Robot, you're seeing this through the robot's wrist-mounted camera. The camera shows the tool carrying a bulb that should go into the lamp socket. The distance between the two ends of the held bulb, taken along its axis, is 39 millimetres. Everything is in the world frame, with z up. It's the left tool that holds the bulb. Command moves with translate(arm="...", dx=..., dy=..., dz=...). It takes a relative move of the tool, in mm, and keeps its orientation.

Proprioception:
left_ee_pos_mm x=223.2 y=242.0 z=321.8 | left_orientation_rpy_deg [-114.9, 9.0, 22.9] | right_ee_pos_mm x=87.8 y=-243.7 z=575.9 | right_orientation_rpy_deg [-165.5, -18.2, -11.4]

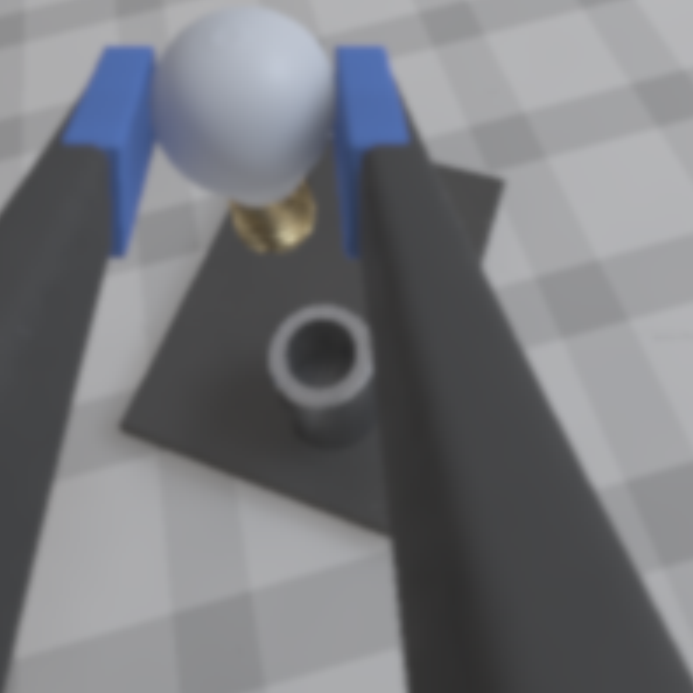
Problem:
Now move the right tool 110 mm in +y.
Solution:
translate(arm="right", dx=0.0, dy=110.0, dz=0.0)

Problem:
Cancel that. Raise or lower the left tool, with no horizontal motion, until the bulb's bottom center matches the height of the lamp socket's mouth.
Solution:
translate(arm="left", dx=0.0, dy=0.0, dz=-36.7)
